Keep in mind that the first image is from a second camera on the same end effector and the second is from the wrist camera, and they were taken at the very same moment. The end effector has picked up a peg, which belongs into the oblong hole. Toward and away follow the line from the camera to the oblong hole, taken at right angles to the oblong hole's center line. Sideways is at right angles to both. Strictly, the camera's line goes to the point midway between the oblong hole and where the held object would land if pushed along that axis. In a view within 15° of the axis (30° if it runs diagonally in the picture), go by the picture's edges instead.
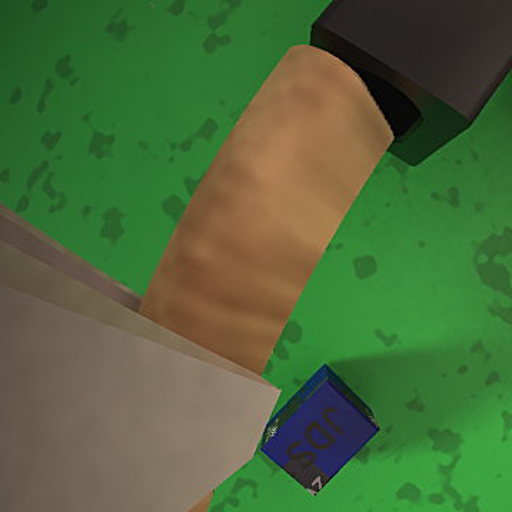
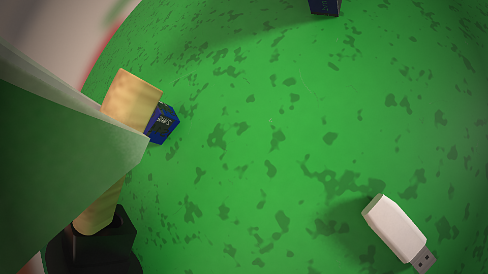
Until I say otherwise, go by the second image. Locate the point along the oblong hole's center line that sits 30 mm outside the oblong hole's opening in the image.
(112, 173)

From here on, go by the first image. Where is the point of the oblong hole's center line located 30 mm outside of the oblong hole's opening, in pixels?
(272, 273)

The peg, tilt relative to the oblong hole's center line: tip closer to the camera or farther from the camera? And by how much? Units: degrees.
0 degrees

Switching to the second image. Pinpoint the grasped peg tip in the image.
(93, 221)

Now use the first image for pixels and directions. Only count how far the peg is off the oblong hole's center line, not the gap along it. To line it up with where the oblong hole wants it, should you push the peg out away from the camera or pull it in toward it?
Push out

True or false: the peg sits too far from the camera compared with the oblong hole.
False

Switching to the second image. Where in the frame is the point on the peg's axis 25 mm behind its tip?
(101, 182)

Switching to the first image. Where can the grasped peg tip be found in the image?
(346, 94)

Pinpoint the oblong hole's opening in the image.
(373, 108)

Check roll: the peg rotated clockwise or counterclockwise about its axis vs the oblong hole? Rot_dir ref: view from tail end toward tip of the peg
counterclockwise

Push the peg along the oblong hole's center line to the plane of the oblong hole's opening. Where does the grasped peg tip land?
(354, 83)

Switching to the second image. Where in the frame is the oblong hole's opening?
(100, 218)

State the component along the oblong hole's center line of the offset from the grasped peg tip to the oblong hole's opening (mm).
2.2

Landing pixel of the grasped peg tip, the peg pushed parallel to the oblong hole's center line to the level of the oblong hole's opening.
(92, 223)

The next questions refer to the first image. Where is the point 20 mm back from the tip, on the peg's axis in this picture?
(270, 211)

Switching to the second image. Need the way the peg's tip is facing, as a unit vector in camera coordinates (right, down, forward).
[-0.49, 0.87, 0.00]
